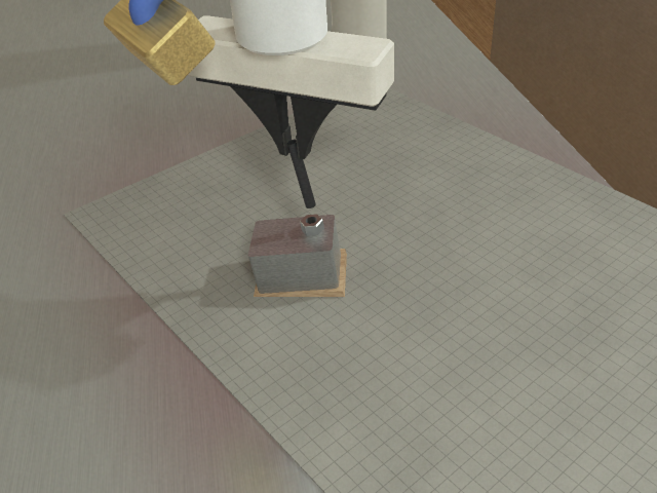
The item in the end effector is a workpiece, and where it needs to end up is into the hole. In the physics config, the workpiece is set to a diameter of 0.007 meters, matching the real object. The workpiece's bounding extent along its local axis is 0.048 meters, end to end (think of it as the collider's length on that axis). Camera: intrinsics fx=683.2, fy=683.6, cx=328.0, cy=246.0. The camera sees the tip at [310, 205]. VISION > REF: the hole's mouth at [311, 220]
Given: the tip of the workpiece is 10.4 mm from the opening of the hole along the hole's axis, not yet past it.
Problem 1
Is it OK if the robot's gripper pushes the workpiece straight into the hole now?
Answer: Not yet. Tilt the workpiece's back end 5° to the right and 4° toward the viewer, pivoting on its tip. Move the workpiece 1.6 mm to the left and 1.9 mm toward the viewer. Then guide it straight in.
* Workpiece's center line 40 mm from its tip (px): [295, 153]
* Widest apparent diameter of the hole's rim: 11 px
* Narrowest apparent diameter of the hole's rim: 7 px
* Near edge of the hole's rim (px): [311, 223]
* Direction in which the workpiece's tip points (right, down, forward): [0.23, 0.79, 0.57]
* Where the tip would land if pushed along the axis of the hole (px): [313, 218]
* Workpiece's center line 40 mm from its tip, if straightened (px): [300, 153]
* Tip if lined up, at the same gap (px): [308, 207]
